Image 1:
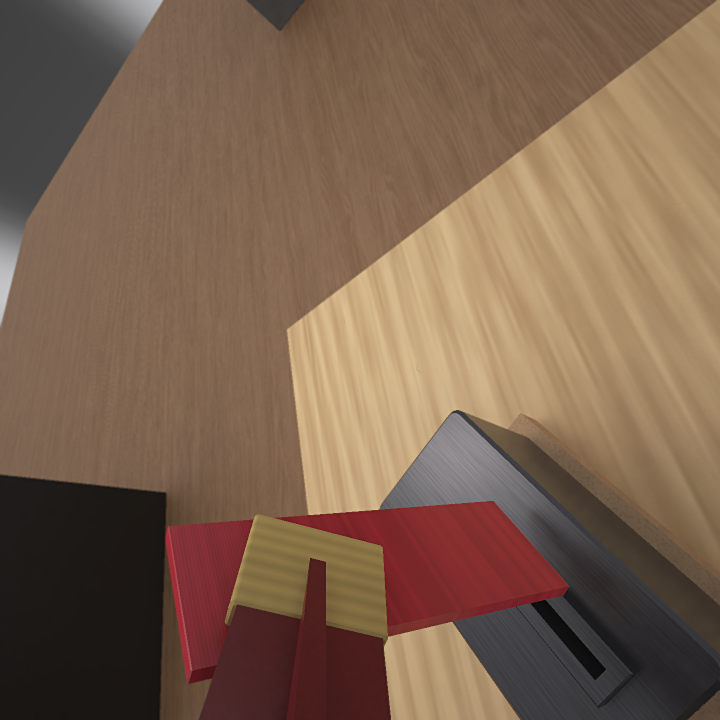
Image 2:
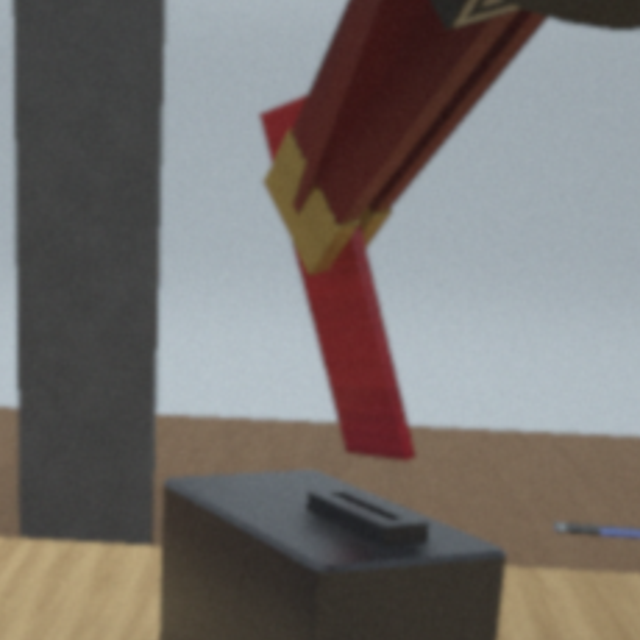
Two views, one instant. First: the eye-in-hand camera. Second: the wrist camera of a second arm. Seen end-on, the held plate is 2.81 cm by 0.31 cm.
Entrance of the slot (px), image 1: [553, 619]
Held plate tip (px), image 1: [526, 544]
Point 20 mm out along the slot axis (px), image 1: [516, 625]
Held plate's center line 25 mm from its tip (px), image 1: [450, 555]
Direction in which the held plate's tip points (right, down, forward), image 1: [0.85, 0.09, 0.51]
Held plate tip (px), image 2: [380, 455]
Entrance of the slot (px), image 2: [365, 505]
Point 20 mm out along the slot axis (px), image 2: [372, 421]
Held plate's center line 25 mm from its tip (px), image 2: [355, 357]
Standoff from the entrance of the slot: 9 mm
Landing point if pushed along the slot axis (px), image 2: [377, 491]
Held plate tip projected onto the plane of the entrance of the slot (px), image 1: [541, 545]
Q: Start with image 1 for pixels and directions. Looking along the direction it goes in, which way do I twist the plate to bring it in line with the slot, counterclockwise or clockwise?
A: Twist it 2° clockwise.
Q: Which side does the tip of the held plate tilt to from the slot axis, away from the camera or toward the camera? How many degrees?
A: 17° toward
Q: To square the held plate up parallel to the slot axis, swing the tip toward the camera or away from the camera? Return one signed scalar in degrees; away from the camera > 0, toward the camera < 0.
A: 17
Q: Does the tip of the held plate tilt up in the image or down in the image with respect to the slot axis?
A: Up
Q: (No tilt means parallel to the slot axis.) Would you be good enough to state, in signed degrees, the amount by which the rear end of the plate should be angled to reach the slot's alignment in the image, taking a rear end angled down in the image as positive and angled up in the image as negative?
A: -6°
